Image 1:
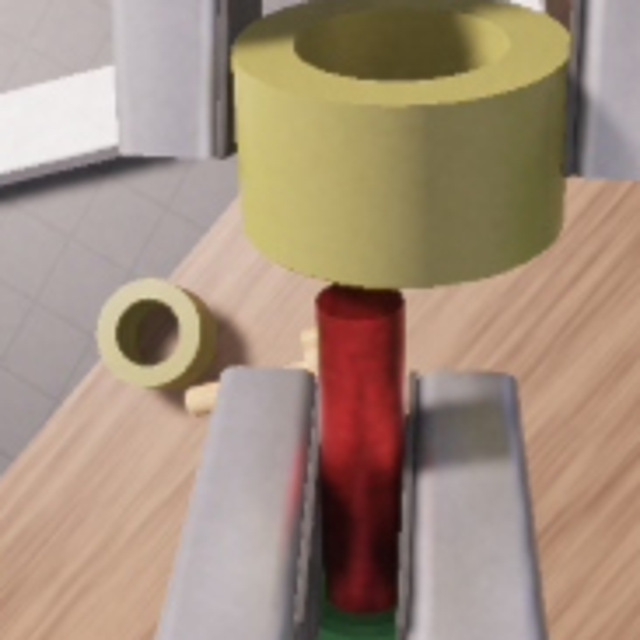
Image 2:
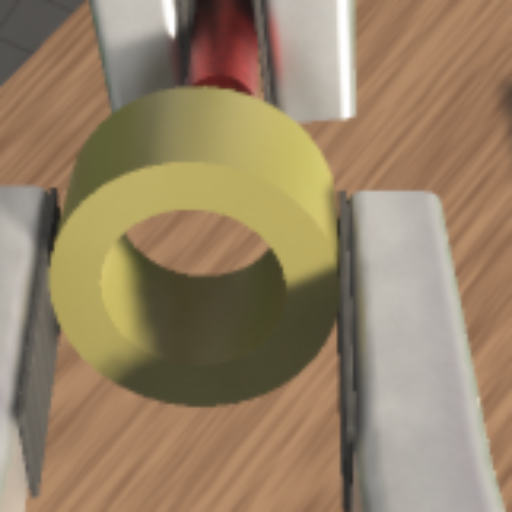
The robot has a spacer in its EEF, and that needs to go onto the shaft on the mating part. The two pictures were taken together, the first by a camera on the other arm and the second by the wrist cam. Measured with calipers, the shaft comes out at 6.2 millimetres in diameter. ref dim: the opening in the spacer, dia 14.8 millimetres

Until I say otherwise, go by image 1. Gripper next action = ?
Shift the spacer 7.8 mm nearer to the camera. Then push it straight on.
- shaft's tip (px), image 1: [359, 299]
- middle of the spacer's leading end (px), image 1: [401, 217]
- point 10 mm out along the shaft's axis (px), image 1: [357, 168]
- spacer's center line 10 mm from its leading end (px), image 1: [400, 88]
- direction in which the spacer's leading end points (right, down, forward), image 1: [0.05, 0.89, 0.45]
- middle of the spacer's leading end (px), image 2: [200, 204]
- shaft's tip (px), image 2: [219, 107]
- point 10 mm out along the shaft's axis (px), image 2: [215, 163]
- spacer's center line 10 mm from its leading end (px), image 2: [194, 266]
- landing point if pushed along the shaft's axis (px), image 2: [202, 189]
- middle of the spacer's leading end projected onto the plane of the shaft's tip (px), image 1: [401, 249]
